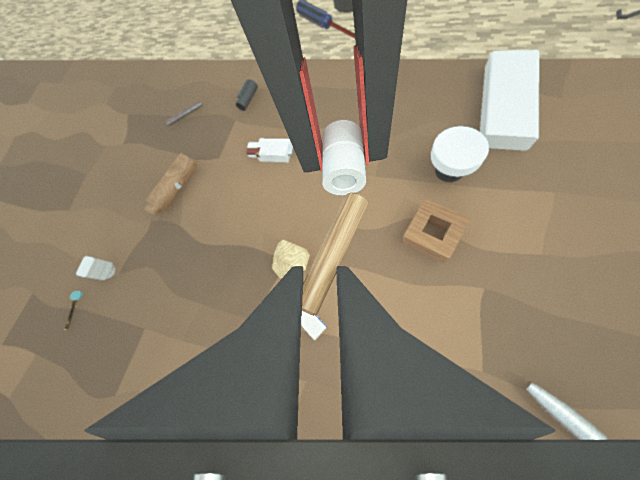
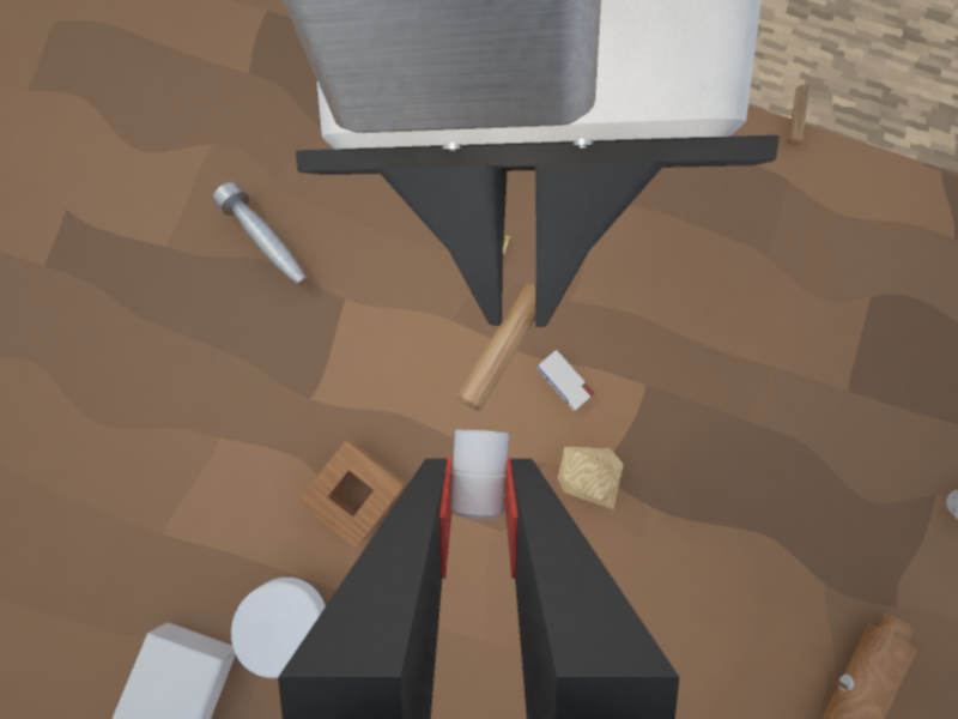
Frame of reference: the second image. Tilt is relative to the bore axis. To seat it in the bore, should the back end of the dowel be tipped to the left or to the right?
left

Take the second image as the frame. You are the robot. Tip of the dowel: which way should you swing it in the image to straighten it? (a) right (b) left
a

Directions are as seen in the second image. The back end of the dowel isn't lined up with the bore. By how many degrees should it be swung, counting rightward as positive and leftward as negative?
-27°

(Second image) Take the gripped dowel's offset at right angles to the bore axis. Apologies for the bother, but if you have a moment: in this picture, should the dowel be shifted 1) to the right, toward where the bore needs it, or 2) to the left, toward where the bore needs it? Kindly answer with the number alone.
1

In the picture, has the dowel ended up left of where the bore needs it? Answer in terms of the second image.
Yes

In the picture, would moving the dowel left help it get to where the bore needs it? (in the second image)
No

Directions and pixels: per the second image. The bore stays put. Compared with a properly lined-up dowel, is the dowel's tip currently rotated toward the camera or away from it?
The tip is rotated 6° toward the camera.

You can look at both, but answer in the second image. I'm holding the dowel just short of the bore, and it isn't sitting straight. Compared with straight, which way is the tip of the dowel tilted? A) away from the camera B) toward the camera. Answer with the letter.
B

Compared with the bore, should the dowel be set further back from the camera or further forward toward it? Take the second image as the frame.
Further back

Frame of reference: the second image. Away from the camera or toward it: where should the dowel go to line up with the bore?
Away from it

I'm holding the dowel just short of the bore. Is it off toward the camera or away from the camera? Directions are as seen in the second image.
It's off toward the camera.
